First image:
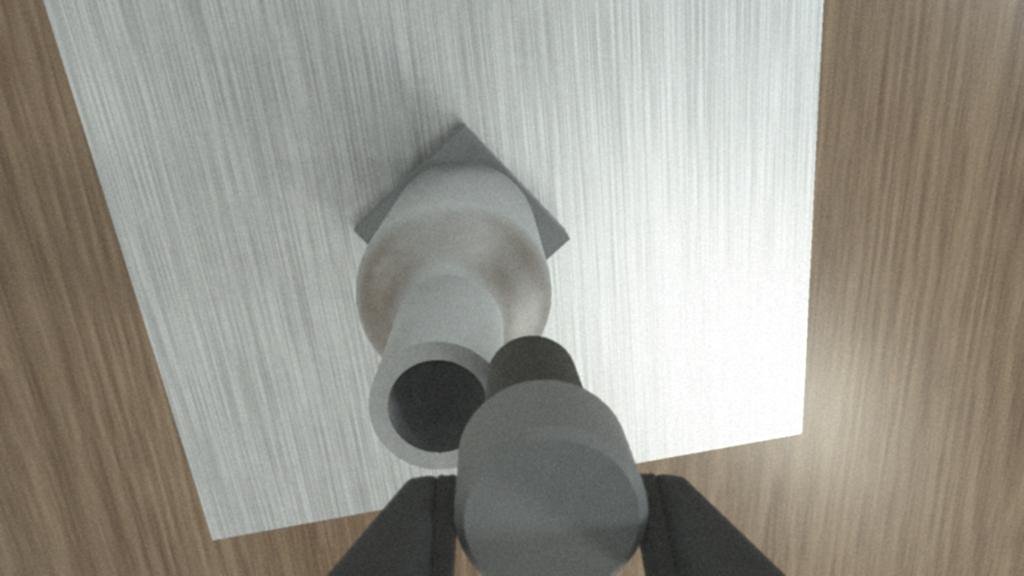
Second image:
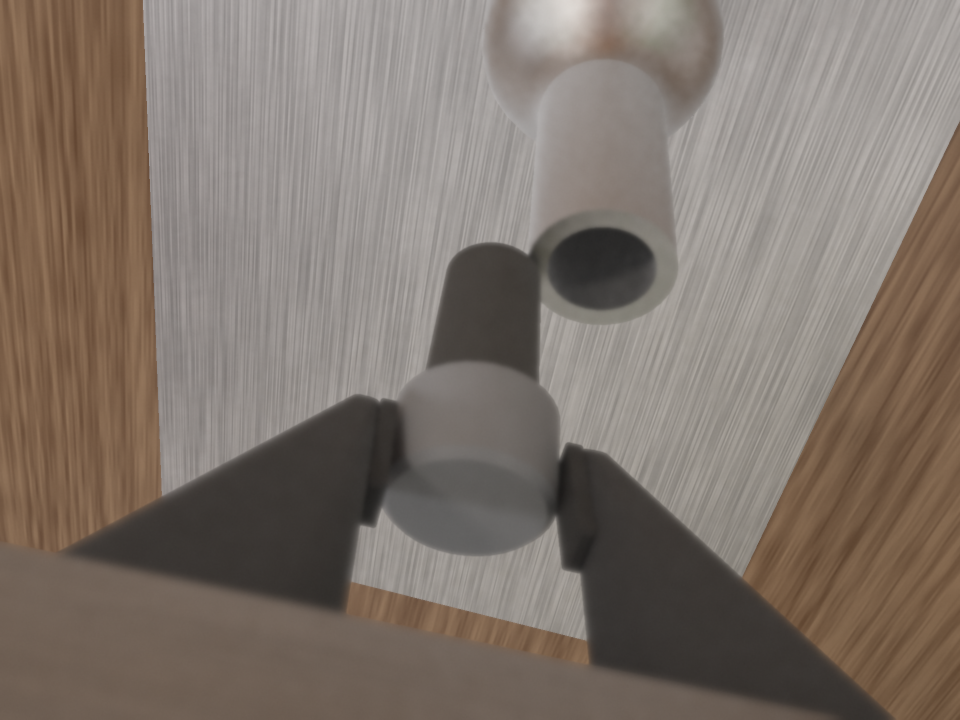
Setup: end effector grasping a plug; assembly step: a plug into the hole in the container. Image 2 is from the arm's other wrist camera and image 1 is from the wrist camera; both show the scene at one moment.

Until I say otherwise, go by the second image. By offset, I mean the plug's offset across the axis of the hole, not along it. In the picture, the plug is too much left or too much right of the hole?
Too much left
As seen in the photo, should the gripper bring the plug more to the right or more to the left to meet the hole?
It should bring it more to the right.
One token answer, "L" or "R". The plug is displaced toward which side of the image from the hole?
L
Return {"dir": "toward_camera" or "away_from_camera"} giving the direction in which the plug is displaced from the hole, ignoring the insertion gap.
{"dir": "away_from_camera"}
